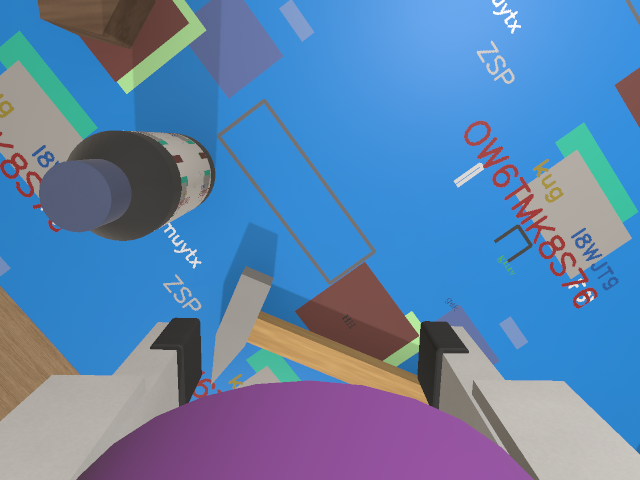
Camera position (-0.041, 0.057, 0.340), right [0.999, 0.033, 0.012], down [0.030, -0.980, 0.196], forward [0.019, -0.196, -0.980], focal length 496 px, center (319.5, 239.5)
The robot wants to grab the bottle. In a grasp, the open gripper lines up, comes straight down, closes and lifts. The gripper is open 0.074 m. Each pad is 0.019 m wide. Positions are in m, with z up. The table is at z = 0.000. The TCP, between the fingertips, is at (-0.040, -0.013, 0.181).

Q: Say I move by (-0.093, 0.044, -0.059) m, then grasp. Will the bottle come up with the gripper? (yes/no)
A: yes

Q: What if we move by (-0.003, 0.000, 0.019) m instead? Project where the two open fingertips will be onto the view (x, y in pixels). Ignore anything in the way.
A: (177, 373) and (421, 376)

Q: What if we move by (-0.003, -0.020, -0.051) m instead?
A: (220, 343) and (385, 345)
